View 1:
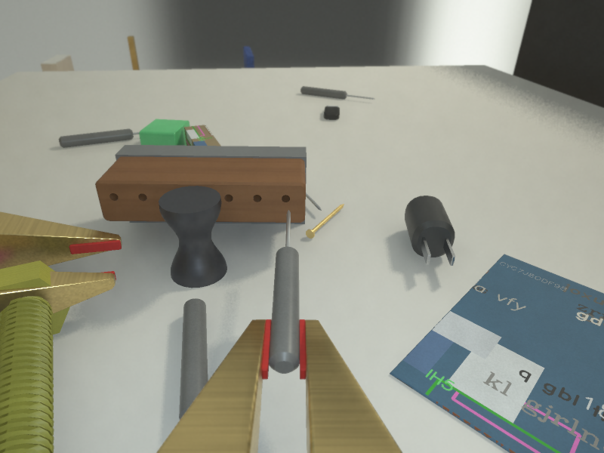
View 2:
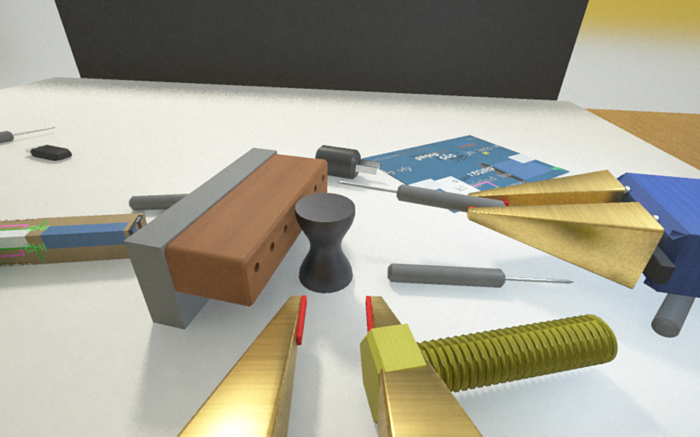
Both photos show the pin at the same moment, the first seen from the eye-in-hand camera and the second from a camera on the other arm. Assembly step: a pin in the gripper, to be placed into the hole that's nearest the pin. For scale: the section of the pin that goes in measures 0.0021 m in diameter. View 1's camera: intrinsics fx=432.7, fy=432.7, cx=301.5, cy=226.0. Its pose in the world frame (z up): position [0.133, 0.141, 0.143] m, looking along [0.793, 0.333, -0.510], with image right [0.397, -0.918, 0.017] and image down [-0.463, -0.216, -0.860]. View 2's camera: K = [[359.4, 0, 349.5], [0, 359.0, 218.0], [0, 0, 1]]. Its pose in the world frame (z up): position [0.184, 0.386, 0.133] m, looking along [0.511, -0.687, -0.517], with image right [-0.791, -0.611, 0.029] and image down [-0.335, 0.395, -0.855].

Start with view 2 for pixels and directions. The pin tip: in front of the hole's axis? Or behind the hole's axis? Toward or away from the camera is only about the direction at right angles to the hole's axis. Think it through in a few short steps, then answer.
View 2: tip at (337, 181), hole at (323, 178)
View 1: tip at (288, 210), hole at (285, 198)
Let g be the gap along the axis, d the offset away from view 2's camera, and s the offset downward in view 2
s ≈ 1.1 mm
In view 2 it looks 9.3 mm out along the axis: 0.96 g + 0.27 d = 9.3
In view 1 it looks 1.9 mm across the axis (right is positive): 0.92 d - 0.4 s = 1.9
Solving: g = 9.0 mm, d = 2.5 mm
Final answer: Behind

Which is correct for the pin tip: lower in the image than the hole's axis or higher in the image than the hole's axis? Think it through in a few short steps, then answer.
Tip at (337, 181), hole at (323, 178)
Gap along the axis ≈ 8.9 mm
Pushed straight in, it lands at (323, 180)
Its miss has a component of 1.8 px toward the bottom of the picture
Scale that way ≈ 1.58 px/mm
Offset = 1.8 / 1.58 = 1.1 mm
Final answer: Lower

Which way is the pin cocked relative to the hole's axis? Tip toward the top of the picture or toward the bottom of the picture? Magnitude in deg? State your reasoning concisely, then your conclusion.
Tip at (337, 181)
50 mm back along its center line: (416, 195)
If it were straight, that would be at (416, 192)
The difference has a component of 3.1 px toward the bottom of the picture
At about 1.65 px/mm, that's 3.1 / 1.65 = 1.9 mm
Its tail end leans asin(1.9 / 50) = 2° that way, so its tip points toward the top of the picture
Final answer: Up, 2°
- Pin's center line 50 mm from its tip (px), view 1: (287, 269)
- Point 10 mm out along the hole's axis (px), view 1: (285, 207)
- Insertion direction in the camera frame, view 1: [-0.01, -0.51, 0.86]
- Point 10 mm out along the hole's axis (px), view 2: (338, 180)
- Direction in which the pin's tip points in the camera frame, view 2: [-0.97, -0.18, 0.17]
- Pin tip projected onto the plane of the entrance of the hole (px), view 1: (289, 202)

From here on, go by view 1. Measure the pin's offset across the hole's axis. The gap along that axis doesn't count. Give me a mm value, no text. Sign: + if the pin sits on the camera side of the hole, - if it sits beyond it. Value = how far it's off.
-2.1

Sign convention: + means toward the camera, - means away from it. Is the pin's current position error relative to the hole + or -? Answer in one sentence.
The error is -.
